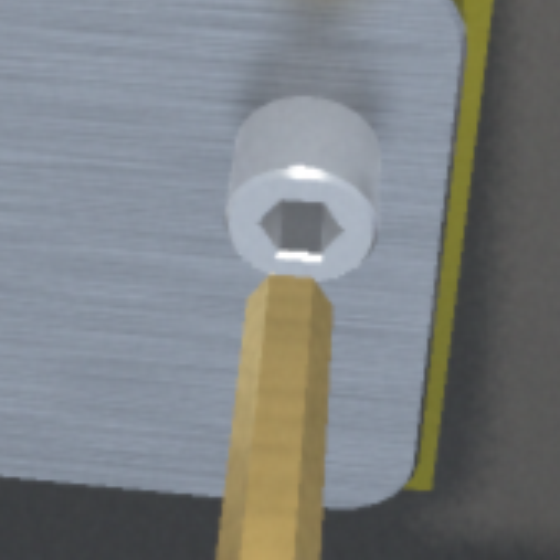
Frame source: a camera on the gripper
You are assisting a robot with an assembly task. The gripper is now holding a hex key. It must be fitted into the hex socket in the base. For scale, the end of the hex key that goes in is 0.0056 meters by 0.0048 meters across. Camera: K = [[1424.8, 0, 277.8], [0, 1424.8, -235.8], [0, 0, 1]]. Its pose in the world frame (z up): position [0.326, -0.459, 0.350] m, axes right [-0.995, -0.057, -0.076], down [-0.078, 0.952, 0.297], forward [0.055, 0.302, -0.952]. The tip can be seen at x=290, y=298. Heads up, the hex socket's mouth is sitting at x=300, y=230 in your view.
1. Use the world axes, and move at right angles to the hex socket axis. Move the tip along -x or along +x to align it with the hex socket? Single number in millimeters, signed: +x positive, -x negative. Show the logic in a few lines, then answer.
Move right ≈ 0.2 mm, along [-1.00, 0.02, -0.01]
Move farther from the camera ≈ 2.0 mm, along [0.02, 0.98, -0.18]
x: 0.2 × -1.0 + 2.0 × 0.02 = -0.2 mm
Answer: -0.2

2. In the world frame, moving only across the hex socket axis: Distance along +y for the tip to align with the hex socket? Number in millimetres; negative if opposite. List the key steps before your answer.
Move right ≈ 0.2 mm, along [-1.00, 0.02, -0.01]
Move farther from the camera ≈ 2.0 mm, along [0.02, 0.98, -0.18]
y: 0.2 × 0.02 + 2.0 × 0.98 = 2.0 mm
Answer: 2.0

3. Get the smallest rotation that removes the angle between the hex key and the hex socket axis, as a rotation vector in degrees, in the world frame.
[0, 0, 0]

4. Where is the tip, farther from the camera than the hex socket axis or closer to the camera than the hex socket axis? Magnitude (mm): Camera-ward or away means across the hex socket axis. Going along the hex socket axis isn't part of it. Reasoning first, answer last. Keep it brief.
Tip at x=290, y=298, hex socket at x=300, y=230
Gap along the axis ≈ 7.8 mm
Pushed straight in, it lands at x=299, y=209
Its miss has a component of 21.1 px closer to the camera
Scale that way ≈ 10.47 px/mm
Offset = 21.1 / 10.47 = 2.0 mm
Answer: Closer, 2.0 mm

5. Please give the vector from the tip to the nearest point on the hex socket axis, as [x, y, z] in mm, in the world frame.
[-0.2, 2.0, -0.4]

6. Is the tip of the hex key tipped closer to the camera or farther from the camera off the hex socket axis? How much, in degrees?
0°

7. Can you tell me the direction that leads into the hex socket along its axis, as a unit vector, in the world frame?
[0.00, -0.18, -0.98]
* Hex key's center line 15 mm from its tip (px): x=272, y=514
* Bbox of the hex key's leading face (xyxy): [250, 270, 331, 325]
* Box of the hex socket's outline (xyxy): [261, 202, 339, 257]
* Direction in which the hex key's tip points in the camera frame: [0.08, -0.47, 0.88]
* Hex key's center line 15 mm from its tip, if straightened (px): x=270, y=514
